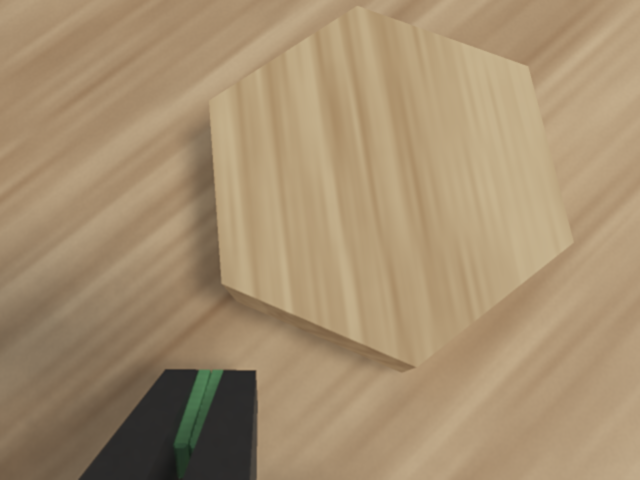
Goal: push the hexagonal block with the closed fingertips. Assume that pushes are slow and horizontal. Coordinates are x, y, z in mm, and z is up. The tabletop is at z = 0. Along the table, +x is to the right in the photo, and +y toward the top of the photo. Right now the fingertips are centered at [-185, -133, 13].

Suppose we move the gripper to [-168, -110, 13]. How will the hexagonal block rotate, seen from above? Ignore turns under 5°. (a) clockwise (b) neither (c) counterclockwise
b

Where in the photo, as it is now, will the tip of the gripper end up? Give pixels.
[305, 268]

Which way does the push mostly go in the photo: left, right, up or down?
up

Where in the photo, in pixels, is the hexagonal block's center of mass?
[379, 186]

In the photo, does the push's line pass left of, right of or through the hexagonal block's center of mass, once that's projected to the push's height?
Through it

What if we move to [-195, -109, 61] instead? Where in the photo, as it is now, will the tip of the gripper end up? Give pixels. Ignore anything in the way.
[64, 161]

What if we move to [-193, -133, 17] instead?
[163, 382]

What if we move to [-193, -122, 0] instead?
[191, 333]

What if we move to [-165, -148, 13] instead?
[320, 468]
